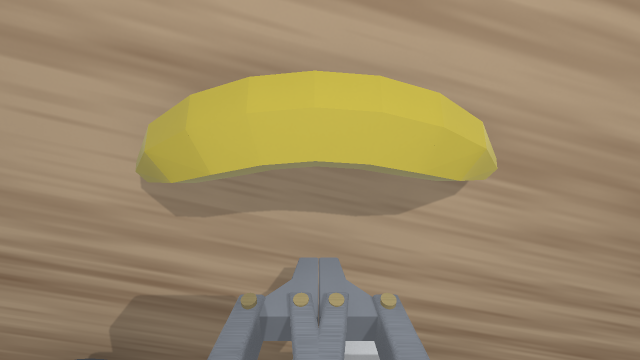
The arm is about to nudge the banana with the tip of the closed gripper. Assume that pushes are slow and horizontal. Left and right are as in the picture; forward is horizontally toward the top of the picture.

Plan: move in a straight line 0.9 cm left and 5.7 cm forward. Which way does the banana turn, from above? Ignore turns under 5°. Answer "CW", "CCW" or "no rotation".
CW

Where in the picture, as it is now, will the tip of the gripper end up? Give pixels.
(285, 115)

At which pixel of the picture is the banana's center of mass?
(315, 135)
